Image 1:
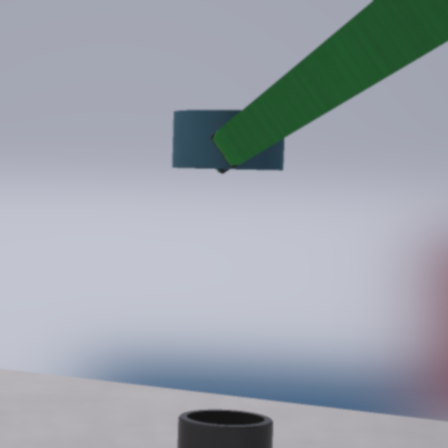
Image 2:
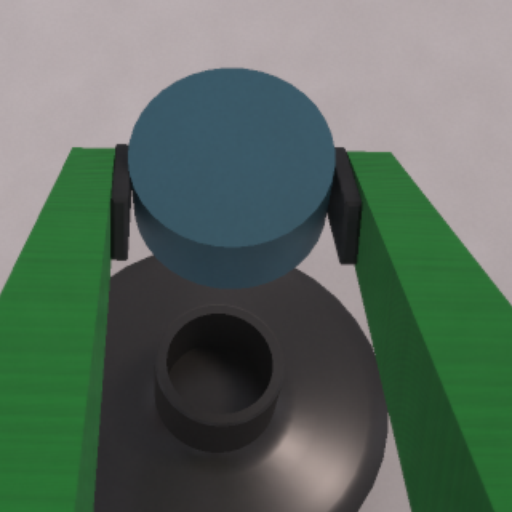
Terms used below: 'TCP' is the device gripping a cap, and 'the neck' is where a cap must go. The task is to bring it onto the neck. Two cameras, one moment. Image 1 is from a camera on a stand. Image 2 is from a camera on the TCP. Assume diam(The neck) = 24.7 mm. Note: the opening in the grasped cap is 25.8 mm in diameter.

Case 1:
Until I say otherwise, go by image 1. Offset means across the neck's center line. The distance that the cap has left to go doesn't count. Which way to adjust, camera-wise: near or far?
Far.
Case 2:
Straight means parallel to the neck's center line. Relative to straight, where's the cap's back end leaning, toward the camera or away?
It's leaning toward the camera.
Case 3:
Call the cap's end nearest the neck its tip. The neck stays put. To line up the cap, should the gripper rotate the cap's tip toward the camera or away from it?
Rotate the tip 2.7° toward the camera.
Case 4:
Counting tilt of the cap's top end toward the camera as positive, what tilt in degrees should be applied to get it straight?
-2.7°
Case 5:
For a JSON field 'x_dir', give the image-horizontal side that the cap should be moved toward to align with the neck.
right
